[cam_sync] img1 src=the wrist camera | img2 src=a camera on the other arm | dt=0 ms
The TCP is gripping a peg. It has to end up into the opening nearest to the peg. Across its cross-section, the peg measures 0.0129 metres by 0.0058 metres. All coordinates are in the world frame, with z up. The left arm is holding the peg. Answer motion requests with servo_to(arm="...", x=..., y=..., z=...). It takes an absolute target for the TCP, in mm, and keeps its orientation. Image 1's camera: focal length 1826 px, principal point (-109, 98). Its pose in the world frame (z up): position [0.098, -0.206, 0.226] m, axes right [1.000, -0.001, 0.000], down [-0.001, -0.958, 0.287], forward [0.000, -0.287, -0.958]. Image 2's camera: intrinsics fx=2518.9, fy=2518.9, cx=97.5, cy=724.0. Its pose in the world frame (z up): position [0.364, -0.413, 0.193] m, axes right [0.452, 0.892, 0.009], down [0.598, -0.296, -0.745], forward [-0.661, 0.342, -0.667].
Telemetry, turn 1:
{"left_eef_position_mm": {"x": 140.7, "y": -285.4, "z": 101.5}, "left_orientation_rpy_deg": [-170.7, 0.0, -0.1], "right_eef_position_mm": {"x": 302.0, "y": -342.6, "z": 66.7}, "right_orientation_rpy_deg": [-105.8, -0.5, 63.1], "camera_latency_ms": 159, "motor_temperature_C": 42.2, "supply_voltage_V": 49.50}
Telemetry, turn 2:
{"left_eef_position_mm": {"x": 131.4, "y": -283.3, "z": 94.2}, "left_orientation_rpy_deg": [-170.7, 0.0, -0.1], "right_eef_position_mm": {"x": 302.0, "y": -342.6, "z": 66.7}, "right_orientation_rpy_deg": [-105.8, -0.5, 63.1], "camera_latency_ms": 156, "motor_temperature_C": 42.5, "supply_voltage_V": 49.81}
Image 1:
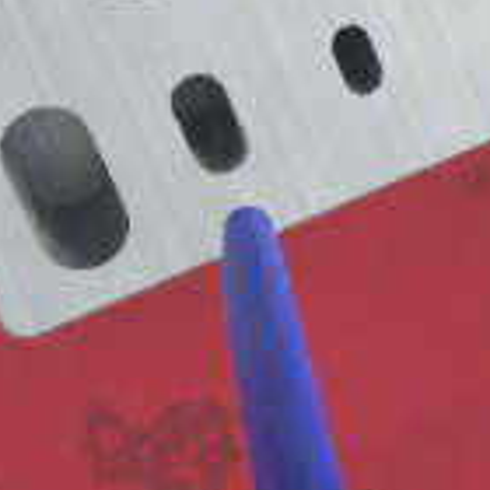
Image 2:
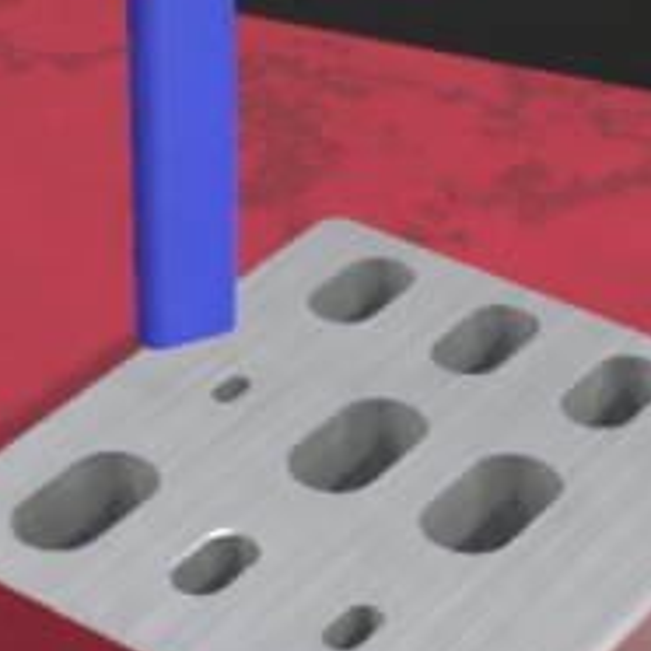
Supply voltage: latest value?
49.81 V

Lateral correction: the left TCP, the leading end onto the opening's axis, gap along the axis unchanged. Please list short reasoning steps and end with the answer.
Now at {"x": 131.4, "y": -283.3, "z": 94.2}
Move by {"x": 1.3, "y": 4.9, "z": 0.0}
x: 131.4 + 1.3 = 132.7
y: -283.3 + 4.9 = -278.4
z: 94.2 + 0.0 = 94.2
So: servo_to(arm="left", x=132.7, y=-278.4, z=94.2)

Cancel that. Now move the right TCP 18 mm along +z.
servo_to(arm="right", x=302.0, y=-342.6, z=84.7)
